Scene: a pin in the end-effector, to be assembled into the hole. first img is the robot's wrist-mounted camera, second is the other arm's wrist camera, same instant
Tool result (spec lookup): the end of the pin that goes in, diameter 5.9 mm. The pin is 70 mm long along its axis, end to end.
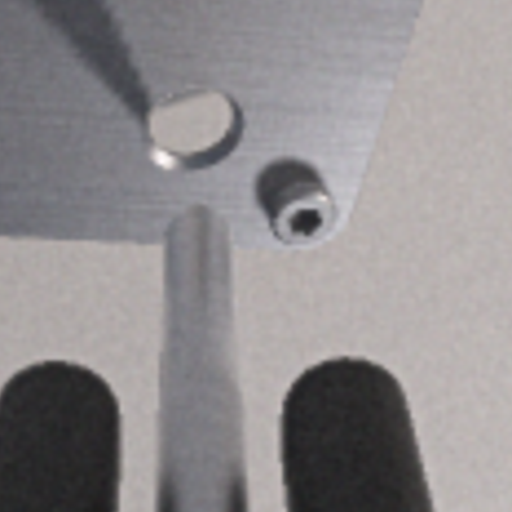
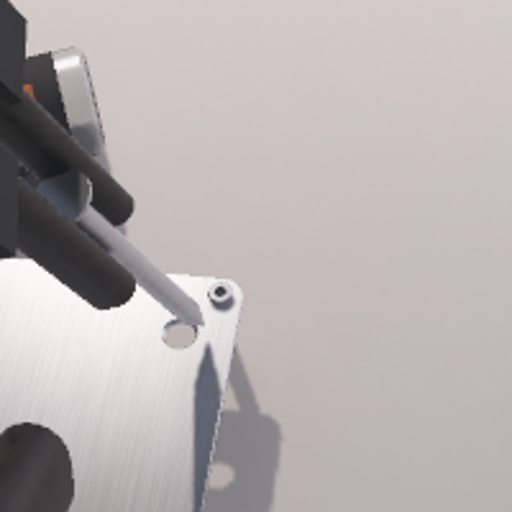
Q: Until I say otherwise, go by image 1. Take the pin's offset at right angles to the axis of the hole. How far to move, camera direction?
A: 6.0 mm toward the camera.
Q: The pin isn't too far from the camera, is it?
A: Yes, it is.
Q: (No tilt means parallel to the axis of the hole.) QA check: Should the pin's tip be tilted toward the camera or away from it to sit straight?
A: The tip should be tilted 21° toward the camera.
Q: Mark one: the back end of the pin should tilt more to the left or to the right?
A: right
